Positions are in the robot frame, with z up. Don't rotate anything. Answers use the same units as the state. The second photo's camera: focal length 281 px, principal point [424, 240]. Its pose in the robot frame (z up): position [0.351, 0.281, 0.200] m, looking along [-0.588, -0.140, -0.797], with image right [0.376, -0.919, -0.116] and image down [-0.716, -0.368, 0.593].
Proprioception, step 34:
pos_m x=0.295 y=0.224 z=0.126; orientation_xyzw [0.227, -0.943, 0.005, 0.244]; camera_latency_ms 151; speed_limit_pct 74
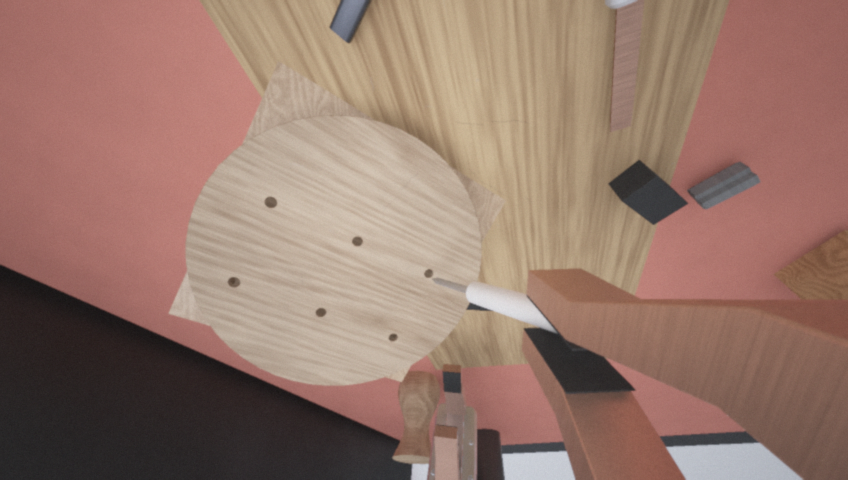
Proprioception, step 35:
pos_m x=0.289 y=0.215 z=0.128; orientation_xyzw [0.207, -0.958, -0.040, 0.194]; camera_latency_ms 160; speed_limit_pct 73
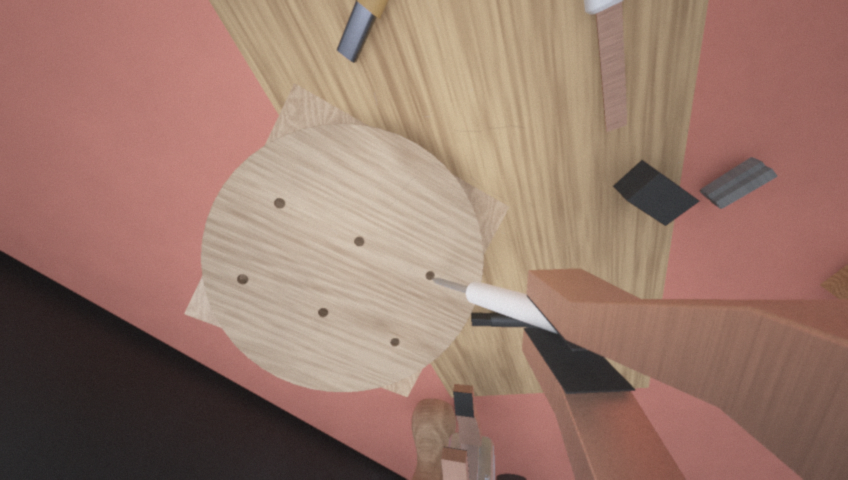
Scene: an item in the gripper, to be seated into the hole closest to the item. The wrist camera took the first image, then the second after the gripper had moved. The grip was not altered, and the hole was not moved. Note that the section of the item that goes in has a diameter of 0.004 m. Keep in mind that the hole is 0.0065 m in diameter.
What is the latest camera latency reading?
160 ms
